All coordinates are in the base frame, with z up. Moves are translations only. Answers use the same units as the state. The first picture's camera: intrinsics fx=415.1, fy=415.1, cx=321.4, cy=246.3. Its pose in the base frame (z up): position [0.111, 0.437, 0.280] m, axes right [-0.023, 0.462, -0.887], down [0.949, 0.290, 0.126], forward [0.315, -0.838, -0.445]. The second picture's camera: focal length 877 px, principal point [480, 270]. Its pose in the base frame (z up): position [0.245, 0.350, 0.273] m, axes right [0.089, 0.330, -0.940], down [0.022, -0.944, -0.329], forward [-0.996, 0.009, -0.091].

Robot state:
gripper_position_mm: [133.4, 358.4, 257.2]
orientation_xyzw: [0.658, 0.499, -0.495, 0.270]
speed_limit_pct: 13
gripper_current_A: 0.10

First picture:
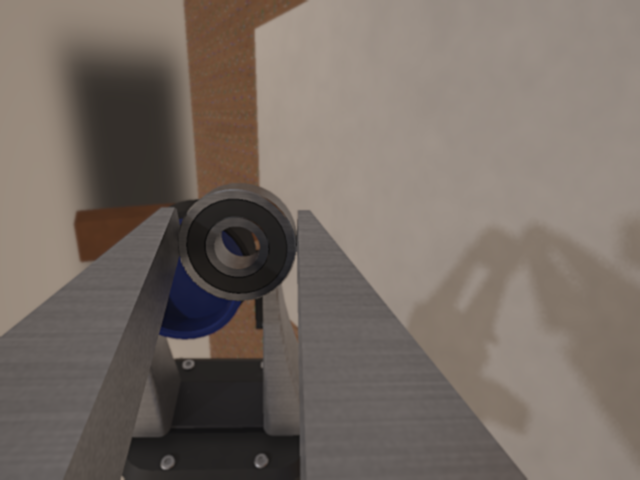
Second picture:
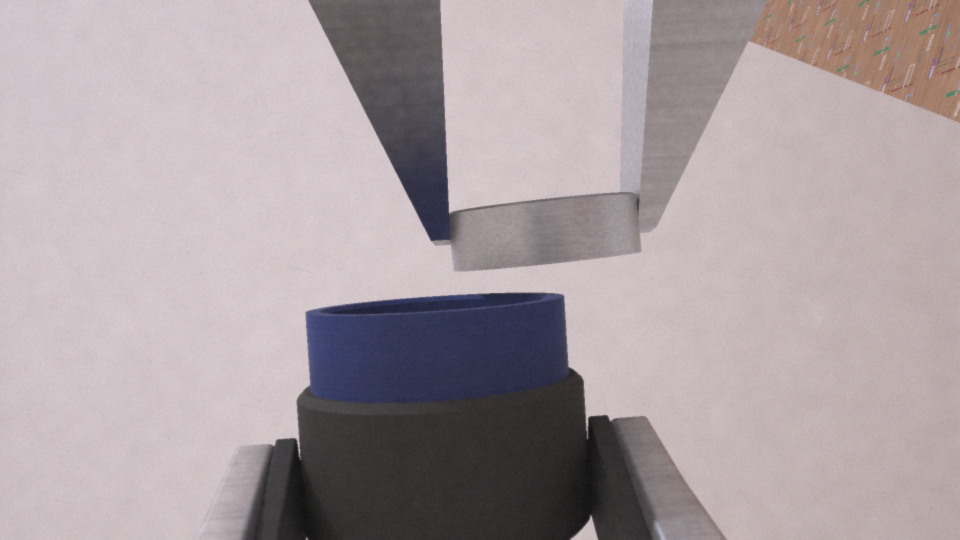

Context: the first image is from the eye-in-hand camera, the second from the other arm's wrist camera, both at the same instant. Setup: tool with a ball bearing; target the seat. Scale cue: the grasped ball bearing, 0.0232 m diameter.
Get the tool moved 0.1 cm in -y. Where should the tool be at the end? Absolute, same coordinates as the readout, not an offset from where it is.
[133.4, 357.4, 257.2]
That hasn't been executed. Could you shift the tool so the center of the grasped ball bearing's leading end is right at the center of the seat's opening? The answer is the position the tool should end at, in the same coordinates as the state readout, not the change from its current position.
[146.2, 349.6, 269.2]
